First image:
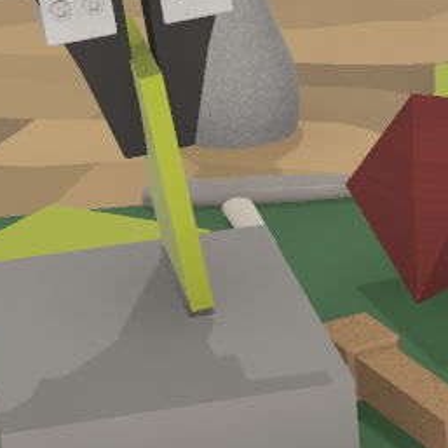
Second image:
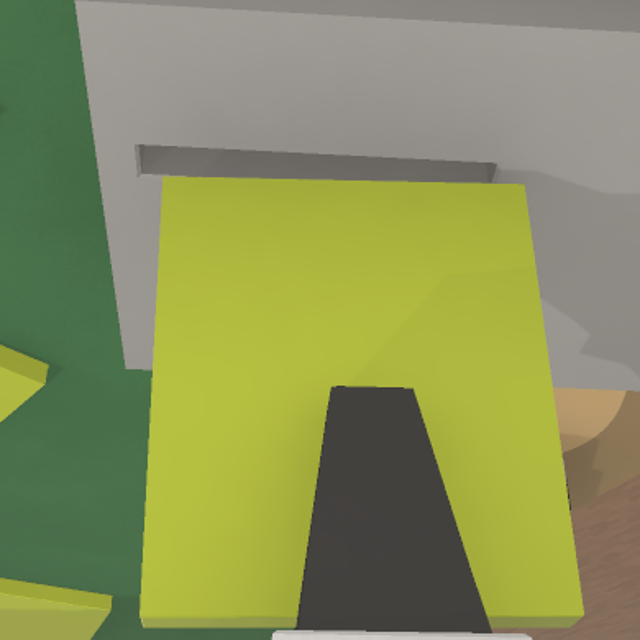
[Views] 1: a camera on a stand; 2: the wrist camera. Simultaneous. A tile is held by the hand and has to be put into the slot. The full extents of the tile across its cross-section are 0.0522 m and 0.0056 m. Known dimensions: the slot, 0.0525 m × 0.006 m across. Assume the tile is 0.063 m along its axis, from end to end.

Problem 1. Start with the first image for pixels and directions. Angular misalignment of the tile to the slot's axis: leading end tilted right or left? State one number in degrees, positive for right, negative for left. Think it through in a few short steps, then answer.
Leading end at (186, 270)
50 mm back along its center line: (146, 93)
If it were straight, that would be at (168, 87)
The difference has a component of 22.9 px left
At about 3.97 px/mm, that's 22.9 / 3.97 = 5.8 mm
Its rear end leans asin(5.8 / 50) = 7° that way, so its leading end points right
=> 7

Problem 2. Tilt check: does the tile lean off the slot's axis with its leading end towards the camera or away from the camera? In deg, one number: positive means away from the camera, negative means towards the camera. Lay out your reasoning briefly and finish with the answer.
If it were straight, the tile would be seen about 69° from end-on
It's seen about 66° from end-on
Its rear end leans 69 - 66 = 3° towards the camera, so its leading end points away from the camera
=> 3

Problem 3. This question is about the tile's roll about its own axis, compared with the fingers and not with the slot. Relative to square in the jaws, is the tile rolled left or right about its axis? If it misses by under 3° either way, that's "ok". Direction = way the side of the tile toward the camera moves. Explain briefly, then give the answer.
Across its leading end, its midline runs from (176, 273) to (196, 267)
Square in the fingers, that would run from (176, 273) to (196, 267)
So it's rolled about 0°
=> ok

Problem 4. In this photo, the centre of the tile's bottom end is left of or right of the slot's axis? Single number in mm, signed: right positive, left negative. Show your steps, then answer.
Leading end at (186, 270), slot at (185, 278)
Gap along the axis ≈ 3.7 mm
Pushed straight in, it lands at (187, 283)
Its miss has a component of 1.7 px right
Scale that way ≈ 3.81 px/mm
Offset = 1.7 / 3.81 = 0.4 mm
=> 0.4

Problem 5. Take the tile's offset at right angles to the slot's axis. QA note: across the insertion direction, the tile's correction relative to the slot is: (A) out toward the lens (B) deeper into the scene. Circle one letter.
B

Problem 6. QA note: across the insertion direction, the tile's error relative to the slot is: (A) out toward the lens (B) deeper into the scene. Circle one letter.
A
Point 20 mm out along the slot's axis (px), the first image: (178, 207)
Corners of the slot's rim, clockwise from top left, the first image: (160, 246), (181, 243), (213, 313), (190, 316)
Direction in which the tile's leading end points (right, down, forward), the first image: [0.17, 0.89, 0.41]
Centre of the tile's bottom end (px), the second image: (343, 191)
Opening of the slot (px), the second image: (317, 171)
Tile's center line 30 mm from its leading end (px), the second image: (351, 374)
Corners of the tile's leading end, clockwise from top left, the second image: (162, 175), (524, 183), (514, 206), (165, 198)
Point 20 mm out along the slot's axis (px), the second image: (317, 276)
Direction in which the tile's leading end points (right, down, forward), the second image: [-0.01, -0.89, 0.45]
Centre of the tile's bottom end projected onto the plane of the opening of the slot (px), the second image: (343, 172)
